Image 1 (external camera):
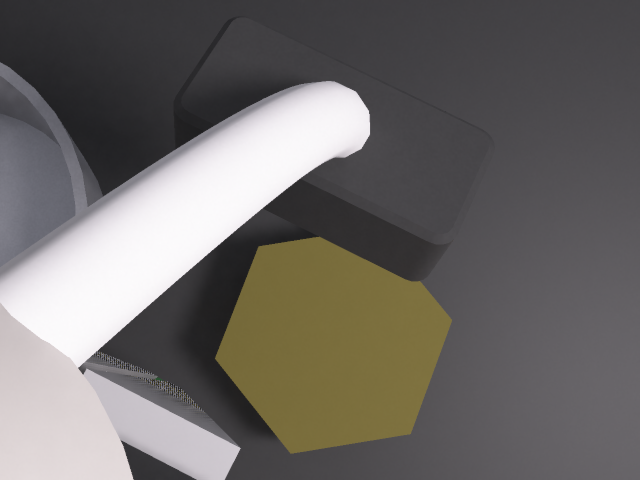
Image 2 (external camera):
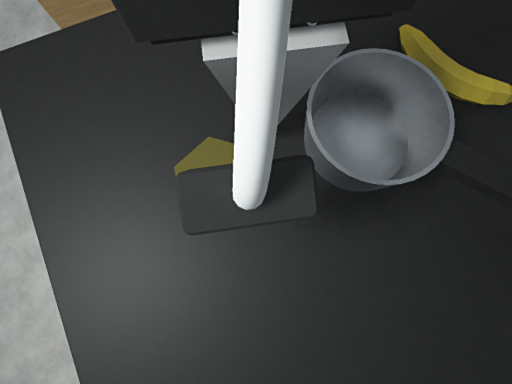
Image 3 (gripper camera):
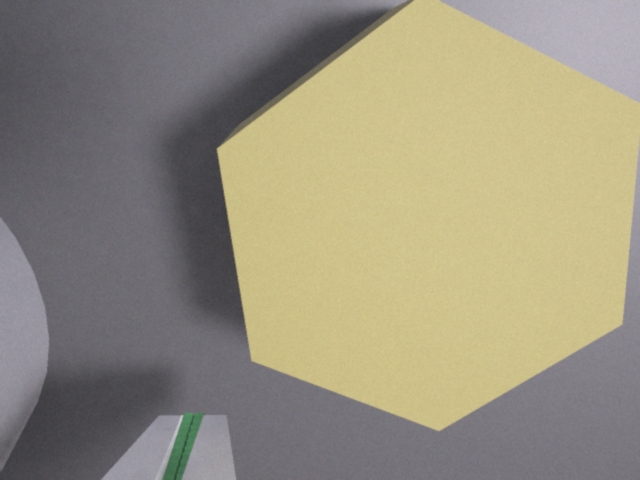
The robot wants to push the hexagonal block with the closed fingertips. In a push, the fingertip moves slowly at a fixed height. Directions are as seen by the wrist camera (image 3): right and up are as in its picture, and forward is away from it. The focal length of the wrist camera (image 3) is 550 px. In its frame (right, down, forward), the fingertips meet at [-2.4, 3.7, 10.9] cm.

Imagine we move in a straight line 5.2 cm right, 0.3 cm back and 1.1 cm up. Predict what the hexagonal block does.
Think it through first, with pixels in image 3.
The push goes from [196, 429] to [465, 375].
In image 3, it goes mostly right.
The center of mass is at [417, 217]. Projected to the push's height, it's at [427, 233].
The push's line passes below the center of mass.
Pushing right, below the center of mass, turns it counterclockwise.
Answer: It slides, and turns counterclockwise by about 25° (seen from above).

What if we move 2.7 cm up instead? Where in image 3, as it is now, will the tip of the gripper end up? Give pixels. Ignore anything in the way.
[196, 292]
